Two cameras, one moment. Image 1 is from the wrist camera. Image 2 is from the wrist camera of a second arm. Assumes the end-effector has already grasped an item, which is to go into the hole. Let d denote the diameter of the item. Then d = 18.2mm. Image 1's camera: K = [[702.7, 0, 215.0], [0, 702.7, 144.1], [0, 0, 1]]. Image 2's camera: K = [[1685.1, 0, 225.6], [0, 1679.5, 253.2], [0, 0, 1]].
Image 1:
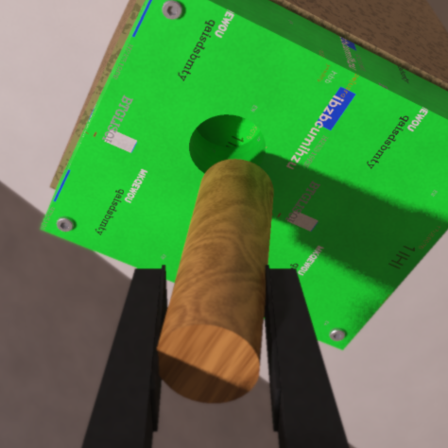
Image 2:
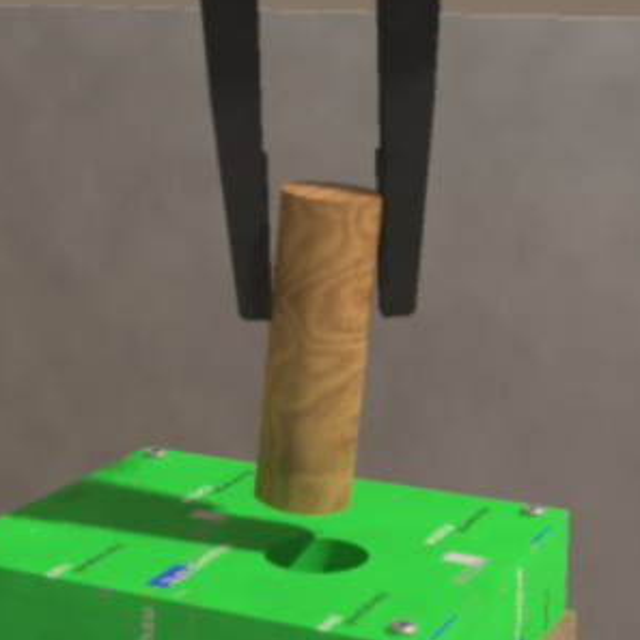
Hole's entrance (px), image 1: (227, 148)
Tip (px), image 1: (236, 191)
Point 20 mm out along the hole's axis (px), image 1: (225, 193)
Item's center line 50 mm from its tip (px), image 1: (213, 331)
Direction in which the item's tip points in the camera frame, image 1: [0.11, -0.45, 0.88]
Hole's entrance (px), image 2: (316, 554)
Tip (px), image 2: (301, 496)
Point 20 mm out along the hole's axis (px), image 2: (317, 449)
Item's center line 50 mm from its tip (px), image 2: (327, 237)
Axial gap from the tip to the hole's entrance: 8.9 mm
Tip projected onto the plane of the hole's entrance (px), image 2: (301, 542)
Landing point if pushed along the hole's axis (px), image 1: (236, 171)

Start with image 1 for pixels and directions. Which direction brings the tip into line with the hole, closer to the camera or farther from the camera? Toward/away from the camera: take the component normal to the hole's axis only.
Closer

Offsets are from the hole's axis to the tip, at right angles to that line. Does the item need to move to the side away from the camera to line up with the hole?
No

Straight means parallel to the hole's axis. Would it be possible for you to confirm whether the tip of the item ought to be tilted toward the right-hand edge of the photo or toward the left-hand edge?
It ought to be tilted toward the left-hand edge.

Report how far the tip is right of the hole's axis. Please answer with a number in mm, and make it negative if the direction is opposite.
2.6

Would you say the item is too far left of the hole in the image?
No

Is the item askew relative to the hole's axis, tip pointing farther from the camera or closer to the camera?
Farther

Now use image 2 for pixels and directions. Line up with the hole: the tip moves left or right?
Right

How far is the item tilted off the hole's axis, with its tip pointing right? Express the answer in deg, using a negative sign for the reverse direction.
-5

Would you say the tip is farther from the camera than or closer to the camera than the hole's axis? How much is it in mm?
Farther, 6.9 mm

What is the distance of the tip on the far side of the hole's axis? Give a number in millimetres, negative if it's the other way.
6.9
